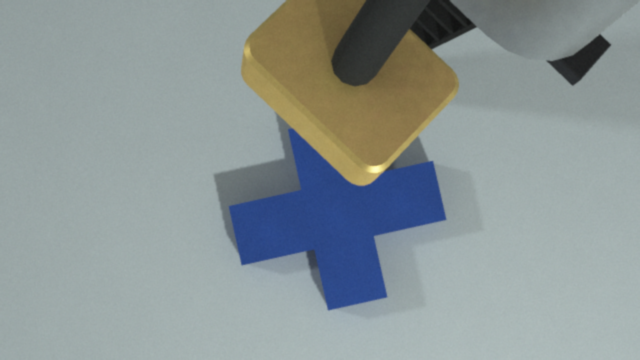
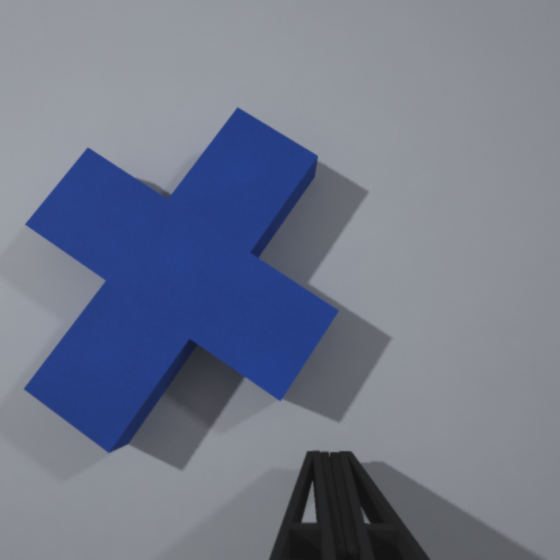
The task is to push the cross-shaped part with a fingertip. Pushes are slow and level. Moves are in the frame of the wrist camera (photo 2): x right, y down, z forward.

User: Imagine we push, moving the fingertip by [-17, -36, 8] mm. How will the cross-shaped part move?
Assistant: It slides, and turns counterclockwise by about 10° (seen from above).
